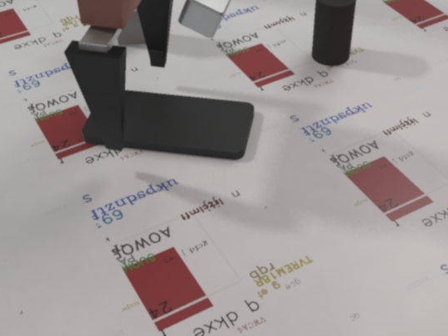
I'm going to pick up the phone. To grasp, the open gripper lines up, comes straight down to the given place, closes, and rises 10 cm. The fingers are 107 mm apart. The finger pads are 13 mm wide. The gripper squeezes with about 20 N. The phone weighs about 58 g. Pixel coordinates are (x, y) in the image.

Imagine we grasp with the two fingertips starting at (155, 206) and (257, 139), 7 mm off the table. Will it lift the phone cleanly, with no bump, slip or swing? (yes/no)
no
